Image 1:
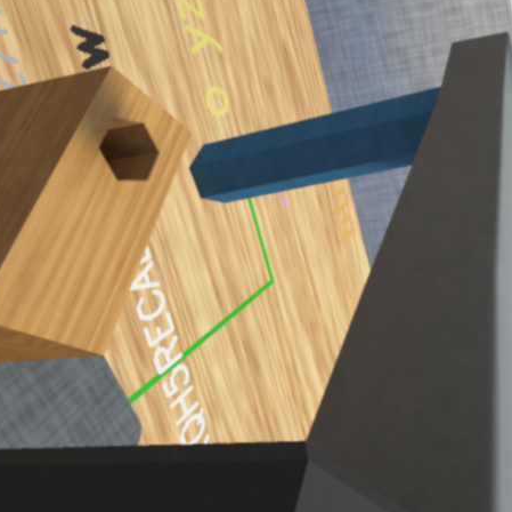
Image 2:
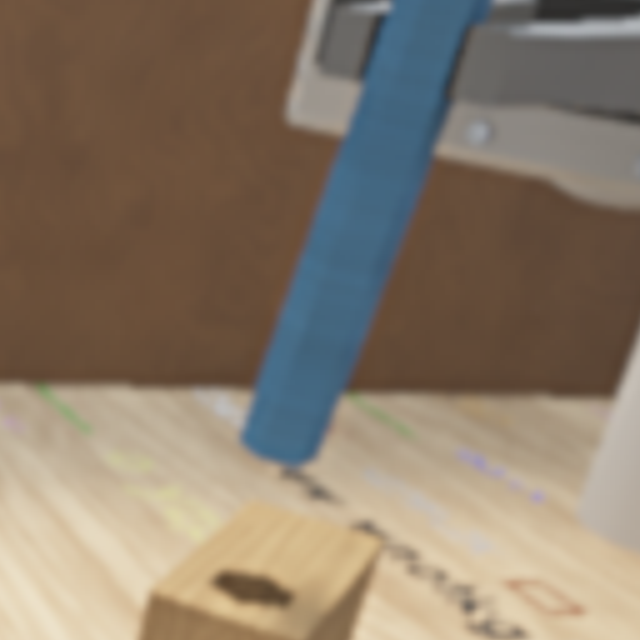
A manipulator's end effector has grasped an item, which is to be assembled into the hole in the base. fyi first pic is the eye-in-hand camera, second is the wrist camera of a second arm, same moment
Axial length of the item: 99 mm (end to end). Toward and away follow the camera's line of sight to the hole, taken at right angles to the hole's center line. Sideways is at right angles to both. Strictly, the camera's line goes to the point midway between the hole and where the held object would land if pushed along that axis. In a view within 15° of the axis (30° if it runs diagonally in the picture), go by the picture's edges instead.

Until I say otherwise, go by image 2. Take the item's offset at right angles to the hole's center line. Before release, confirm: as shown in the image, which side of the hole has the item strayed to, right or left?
Left
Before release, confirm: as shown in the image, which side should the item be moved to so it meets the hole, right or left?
Right
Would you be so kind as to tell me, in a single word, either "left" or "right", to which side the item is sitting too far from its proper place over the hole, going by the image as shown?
left
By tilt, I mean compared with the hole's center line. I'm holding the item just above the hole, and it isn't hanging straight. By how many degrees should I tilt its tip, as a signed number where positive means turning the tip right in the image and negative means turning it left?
5°
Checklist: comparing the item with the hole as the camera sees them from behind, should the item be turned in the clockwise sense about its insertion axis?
No
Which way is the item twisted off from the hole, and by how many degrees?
Clockwise, 11°
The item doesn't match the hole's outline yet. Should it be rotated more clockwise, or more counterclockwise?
It should be rotated more counterclockwise.
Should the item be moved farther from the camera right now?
No
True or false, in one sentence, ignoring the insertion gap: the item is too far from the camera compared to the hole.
True, it is too far from the camera.
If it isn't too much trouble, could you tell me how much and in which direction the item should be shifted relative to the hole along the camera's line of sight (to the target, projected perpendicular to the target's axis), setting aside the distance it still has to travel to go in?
9 mm toward the camera
